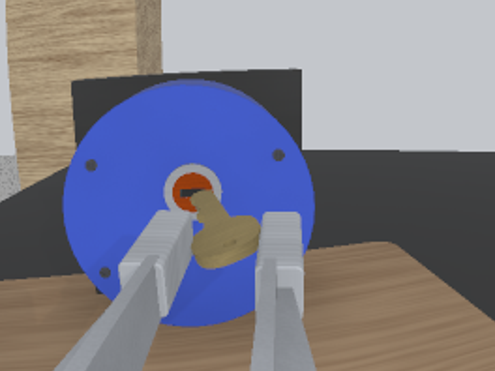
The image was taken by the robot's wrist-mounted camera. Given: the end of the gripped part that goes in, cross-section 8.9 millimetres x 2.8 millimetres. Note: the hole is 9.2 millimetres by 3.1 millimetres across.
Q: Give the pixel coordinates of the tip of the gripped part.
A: (199, 195)

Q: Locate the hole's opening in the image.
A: (192, 192)

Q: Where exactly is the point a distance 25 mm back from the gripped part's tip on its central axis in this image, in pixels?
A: (213, 219)

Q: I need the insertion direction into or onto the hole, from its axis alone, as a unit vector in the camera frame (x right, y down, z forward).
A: [-0.18, -0.28, 0.95]

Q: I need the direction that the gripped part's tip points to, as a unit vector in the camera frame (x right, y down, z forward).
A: [-0.36, -0.29, 0.89]

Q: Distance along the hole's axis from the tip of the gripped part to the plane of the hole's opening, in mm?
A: 3.1 mm

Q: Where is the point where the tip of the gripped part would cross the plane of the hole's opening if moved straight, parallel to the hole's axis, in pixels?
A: (199, 193)

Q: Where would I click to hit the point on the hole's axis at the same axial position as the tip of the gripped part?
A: (192, 195)

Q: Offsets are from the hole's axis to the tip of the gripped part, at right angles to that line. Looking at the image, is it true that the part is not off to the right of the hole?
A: No

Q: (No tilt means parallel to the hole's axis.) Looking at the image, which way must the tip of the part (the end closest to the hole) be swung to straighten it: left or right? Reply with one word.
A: right

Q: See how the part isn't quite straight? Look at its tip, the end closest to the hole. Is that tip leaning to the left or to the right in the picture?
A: Left

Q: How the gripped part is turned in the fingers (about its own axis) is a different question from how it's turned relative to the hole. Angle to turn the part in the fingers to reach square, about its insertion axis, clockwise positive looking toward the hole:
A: +18°

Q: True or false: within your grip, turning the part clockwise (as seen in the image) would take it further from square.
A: False

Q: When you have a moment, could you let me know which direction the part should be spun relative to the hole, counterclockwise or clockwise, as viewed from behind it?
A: Clockwise

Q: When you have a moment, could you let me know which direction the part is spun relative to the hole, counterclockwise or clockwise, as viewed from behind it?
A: Counterclockwise
